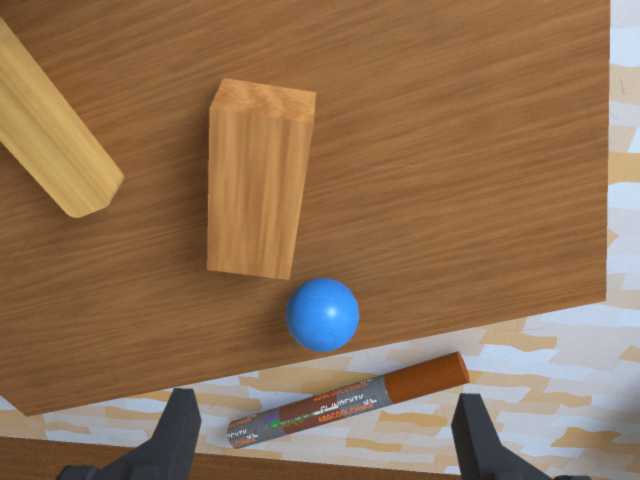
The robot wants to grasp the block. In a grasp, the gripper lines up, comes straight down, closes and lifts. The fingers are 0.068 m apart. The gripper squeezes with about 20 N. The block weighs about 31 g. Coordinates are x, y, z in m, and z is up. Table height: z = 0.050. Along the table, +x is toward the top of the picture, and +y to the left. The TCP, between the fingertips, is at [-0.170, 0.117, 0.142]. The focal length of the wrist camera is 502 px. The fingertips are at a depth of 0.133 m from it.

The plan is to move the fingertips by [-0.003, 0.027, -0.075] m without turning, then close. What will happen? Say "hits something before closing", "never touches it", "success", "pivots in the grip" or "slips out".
success

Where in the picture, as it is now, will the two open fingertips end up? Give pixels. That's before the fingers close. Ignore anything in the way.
[171, 239] and [347, 241]

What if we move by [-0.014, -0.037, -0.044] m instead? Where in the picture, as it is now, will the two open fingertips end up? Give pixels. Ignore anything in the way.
[335, 318] and [531, 321]

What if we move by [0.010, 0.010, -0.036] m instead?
[186, 284] and [407, 287]

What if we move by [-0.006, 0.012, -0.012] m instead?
[167, 381] and [401, 385]

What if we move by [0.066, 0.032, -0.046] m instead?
[73, 94] and [339, 96]

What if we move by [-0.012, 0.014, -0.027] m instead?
[176, 353] and [387, 356]

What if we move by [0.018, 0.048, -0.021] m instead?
[31, 296] and [275, 300]
